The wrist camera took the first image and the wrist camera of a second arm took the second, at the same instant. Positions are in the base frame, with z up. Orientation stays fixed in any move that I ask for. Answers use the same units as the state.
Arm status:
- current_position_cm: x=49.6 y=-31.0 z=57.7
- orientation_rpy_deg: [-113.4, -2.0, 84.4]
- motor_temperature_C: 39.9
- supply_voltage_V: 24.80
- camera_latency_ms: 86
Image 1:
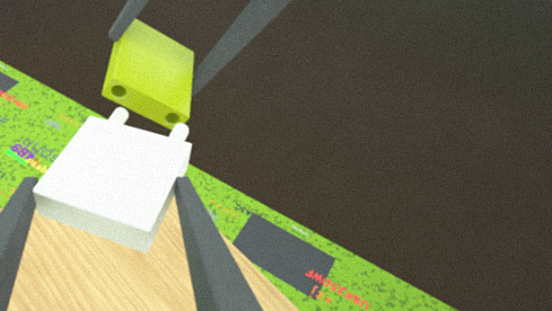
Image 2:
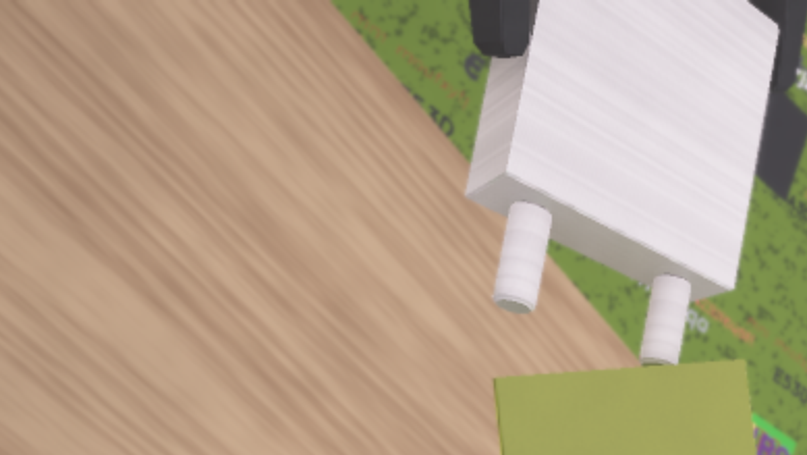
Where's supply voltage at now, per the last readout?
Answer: 24.80 V
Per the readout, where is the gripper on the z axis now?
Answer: 57.7
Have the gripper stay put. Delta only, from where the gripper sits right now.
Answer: x=0.0 y=0.0 z=0.0
